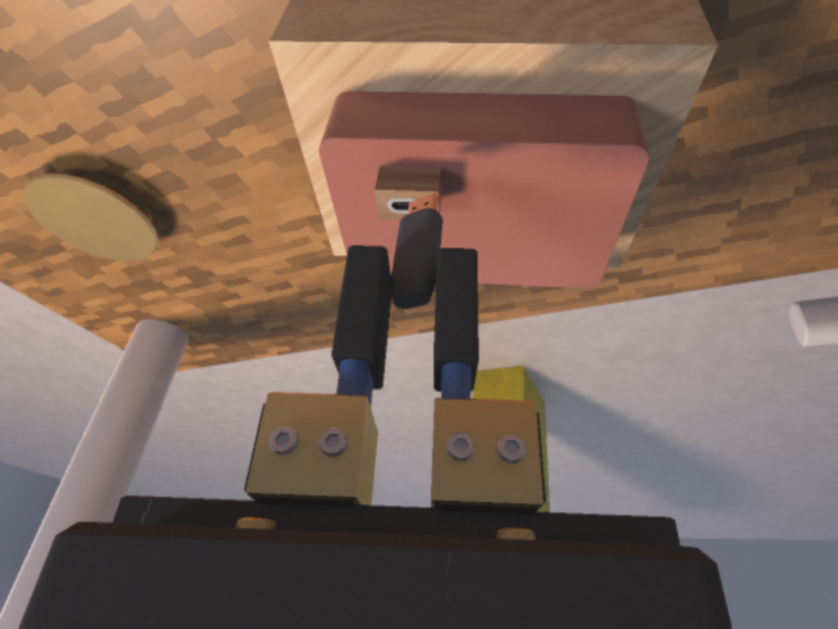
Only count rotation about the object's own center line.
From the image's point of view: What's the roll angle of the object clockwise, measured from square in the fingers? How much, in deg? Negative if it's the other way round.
-30
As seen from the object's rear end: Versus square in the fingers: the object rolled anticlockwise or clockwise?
Anticlockwise
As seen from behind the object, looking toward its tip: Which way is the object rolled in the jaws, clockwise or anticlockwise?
Anticlockwise
